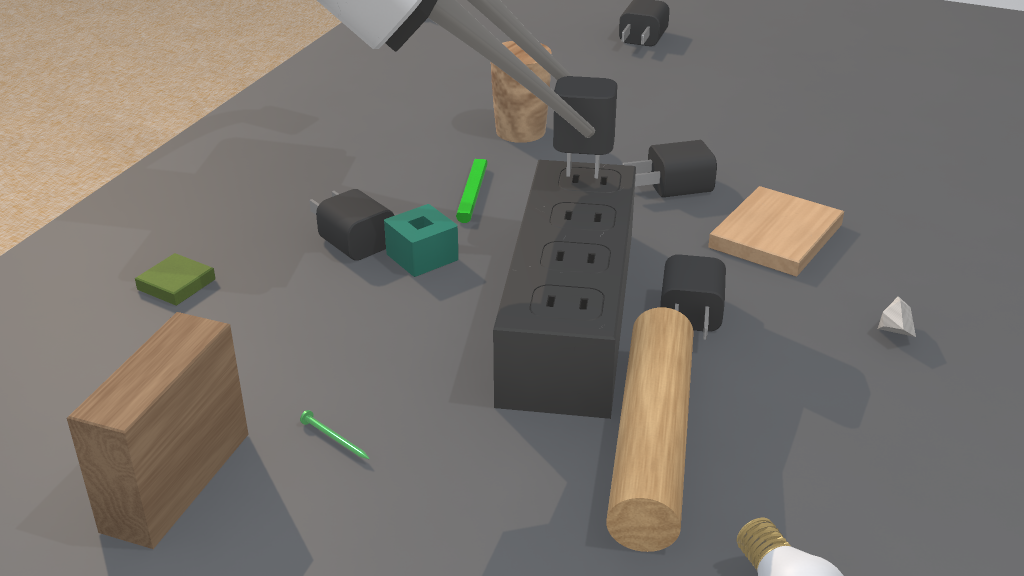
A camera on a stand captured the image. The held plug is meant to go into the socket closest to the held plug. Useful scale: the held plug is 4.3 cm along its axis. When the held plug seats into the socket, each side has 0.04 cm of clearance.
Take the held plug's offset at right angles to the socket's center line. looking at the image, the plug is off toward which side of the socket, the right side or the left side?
the left side

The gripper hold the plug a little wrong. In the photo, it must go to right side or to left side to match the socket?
Right side

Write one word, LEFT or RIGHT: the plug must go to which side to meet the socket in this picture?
RIGHT
